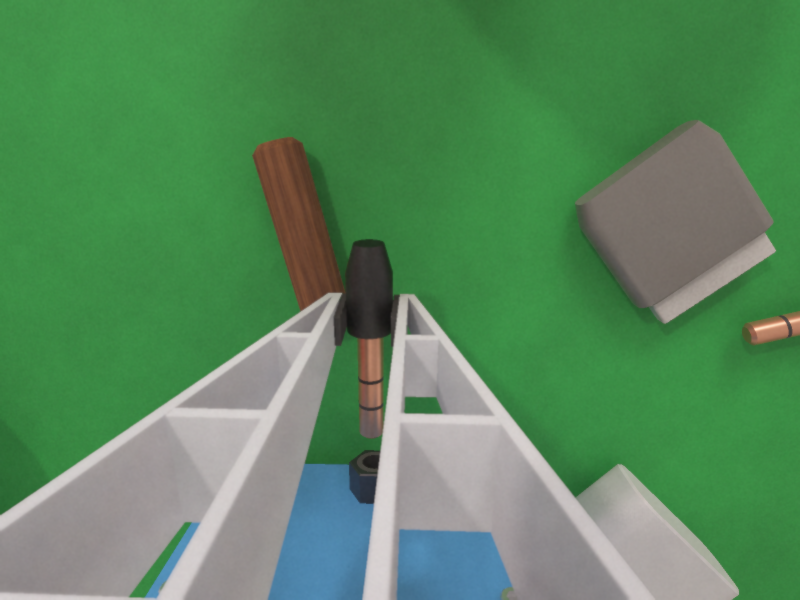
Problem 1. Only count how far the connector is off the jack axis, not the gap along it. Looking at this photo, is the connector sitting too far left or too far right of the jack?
It's sitting too far left.
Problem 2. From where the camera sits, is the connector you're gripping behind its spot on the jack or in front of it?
In front
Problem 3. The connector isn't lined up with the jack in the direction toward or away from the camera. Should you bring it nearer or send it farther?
Farther
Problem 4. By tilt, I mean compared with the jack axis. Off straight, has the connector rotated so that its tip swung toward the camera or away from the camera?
Away from the camera
